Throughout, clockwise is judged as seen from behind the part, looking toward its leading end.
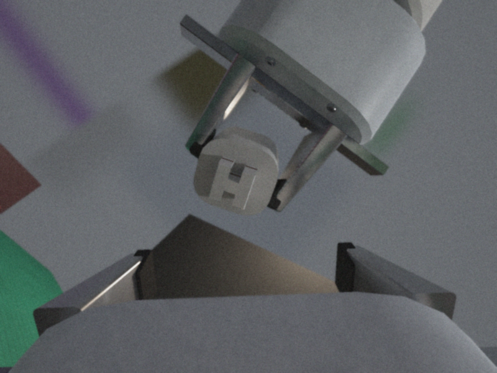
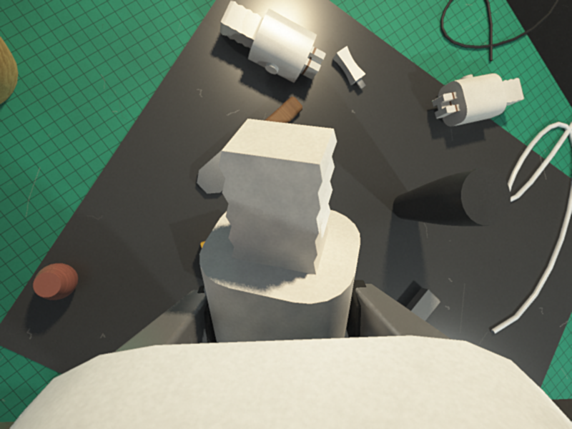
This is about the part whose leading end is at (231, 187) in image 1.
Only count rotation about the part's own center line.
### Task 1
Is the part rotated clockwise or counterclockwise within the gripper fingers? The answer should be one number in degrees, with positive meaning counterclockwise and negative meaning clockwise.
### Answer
-17
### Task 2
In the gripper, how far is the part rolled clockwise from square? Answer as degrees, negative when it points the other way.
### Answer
+17
